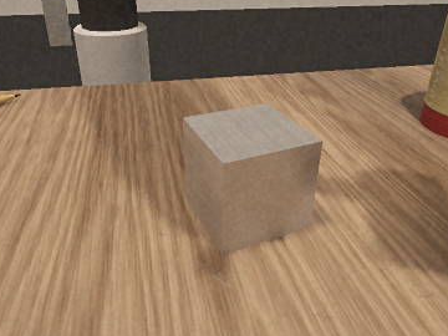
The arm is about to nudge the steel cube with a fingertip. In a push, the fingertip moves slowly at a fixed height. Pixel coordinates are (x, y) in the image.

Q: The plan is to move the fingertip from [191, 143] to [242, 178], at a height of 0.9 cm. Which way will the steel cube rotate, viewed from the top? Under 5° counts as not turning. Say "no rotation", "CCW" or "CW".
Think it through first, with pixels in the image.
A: In the image, it goes mostly right.
The center of mass is at [246, 172]. Projected to the push's height, it's at [245, 196].
The push's line passes above the center of mass.
Pushing right, above the center of mass, turns it clockwise.
Answer: CW
